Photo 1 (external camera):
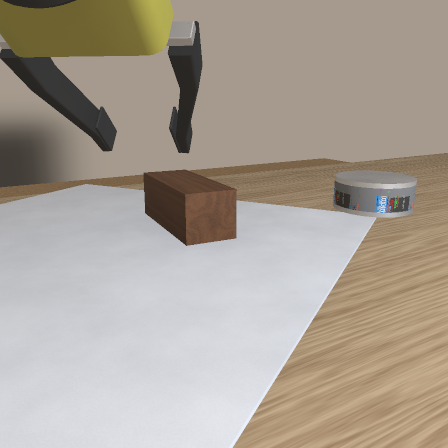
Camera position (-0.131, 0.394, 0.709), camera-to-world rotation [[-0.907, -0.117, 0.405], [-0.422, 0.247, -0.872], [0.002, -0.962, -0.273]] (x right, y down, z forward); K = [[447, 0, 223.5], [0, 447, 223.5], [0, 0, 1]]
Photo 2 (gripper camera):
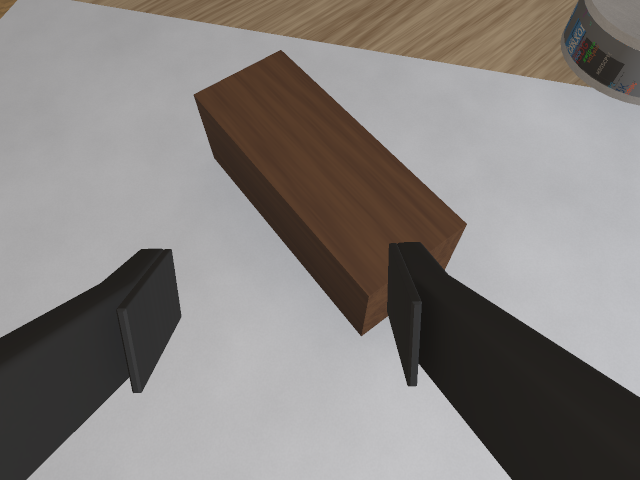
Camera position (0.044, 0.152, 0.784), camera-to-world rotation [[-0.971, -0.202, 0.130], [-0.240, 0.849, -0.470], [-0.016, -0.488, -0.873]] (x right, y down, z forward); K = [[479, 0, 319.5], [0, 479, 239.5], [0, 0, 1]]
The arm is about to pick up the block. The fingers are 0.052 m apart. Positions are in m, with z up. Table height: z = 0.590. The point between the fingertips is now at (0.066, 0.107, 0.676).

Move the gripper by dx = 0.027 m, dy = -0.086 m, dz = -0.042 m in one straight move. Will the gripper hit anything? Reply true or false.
true

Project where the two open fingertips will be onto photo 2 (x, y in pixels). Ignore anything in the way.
(223, 125) and (348, 122)

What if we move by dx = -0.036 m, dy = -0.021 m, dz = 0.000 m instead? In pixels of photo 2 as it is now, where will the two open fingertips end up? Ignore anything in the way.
(337, 240) and (539, 235)

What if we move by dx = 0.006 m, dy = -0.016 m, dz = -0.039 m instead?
(210, 283) and (364, 279)

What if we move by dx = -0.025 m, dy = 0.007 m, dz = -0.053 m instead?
(284, 384) and (441, 381)
